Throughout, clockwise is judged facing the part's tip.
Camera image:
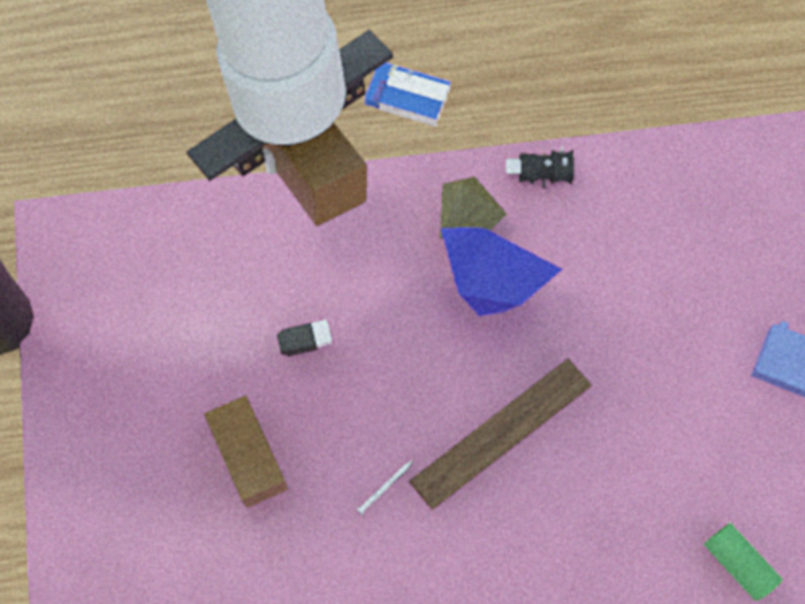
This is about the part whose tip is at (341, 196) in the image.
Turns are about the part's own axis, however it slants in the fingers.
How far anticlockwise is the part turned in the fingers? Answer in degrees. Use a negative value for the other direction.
-7
